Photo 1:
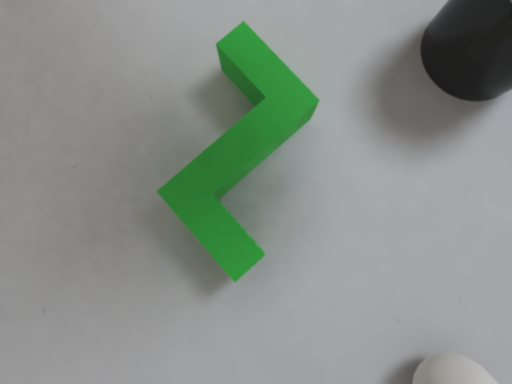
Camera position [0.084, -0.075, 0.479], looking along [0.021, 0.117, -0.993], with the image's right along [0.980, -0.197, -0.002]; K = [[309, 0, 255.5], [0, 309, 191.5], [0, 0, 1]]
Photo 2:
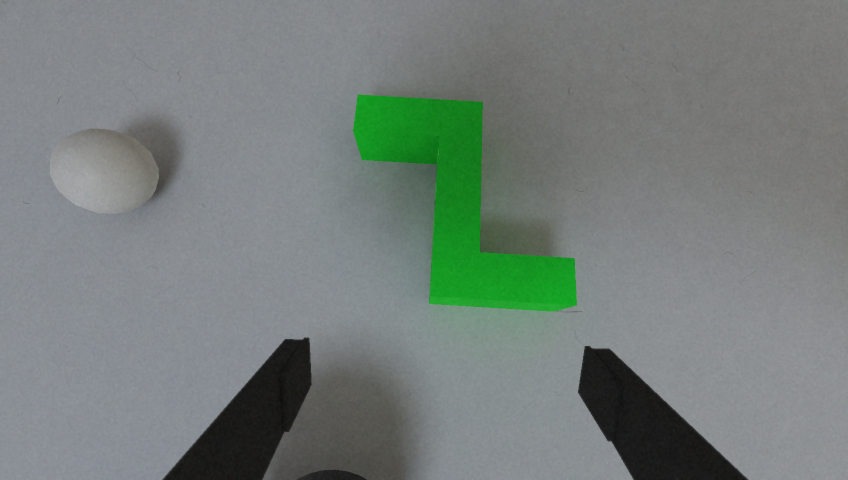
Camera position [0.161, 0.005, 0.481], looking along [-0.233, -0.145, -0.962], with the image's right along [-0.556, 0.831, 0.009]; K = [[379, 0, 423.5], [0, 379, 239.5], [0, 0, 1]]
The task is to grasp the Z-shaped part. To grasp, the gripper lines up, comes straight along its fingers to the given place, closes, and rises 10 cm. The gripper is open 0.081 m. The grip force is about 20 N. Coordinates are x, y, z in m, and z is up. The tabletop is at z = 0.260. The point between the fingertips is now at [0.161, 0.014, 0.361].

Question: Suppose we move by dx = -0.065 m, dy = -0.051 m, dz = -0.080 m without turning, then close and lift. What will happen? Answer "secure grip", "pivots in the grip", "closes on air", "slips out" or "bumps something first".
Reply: secure grip
